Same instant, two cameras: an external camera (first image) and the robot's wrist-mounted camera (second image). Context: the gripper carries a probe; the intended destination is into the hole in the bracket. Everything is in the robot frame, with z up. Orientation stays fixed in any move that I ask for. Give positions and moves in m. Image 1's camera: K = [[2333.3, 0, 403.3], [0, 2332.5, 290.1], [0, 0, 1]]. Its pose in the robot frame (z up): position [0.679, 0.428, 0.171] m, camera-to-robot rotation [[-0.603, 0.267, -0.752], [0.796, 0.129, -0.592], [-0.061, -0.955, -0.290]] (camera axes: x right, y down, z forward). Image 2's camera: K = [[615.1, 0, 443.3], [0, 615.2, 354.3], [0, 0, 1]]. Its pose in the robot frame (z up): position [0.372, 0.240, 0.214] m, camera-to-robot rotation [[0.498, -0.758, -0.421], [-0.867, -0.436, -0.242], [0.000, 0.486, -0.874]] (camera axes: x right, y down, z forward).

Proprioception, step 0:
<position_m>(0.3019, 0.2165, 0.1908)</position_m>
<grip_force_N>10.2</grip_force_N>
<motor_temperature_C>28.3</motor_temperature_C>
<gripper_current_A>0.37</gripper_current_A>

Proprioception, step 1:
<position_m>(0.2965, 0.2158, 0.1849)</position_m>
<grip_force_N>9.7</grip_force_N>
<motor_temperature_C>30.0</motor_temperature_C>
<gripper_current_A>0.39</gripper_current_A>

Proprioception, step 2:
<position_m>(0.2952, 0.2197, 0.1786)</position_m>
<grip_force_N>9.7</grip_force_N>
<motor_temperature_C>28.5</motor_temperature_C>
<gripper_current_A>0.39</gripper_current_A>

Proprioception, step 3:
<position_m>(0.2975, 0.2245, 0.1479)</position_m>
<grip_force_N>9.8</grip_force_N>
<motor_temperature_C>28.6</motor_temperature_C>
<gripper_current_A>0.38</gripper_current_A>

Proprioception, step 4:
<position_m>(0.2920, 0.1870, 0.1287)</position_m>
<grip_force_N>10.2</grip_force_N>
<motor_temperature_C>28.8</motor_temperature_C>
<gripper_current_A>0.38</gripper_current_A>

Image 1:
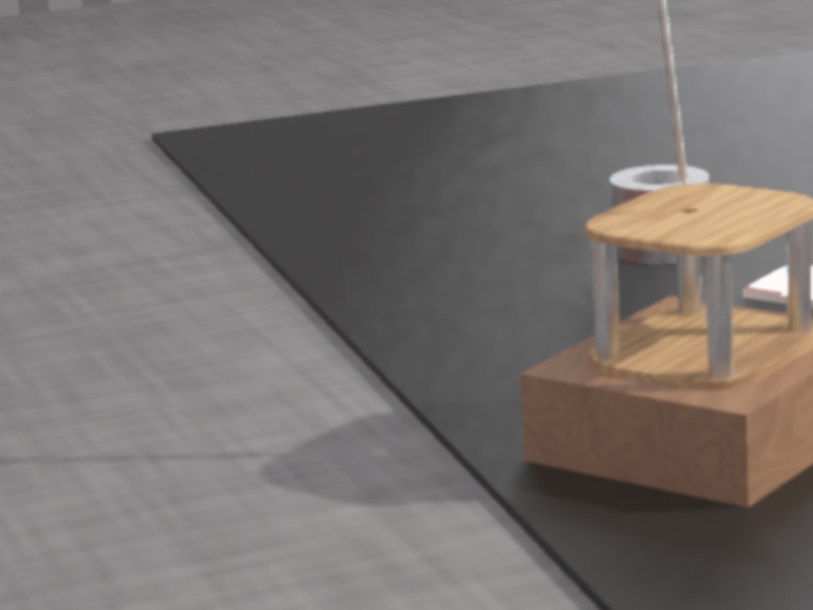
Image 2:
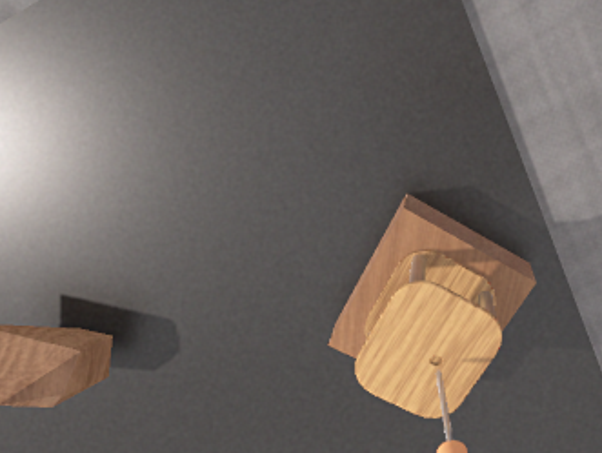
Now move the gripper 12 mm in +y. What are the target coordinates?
(0.2920, 0.1990, 0.1287)
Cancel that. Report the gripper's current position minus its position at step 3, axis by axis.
(-0.0055, -0.0375, -0.0192)
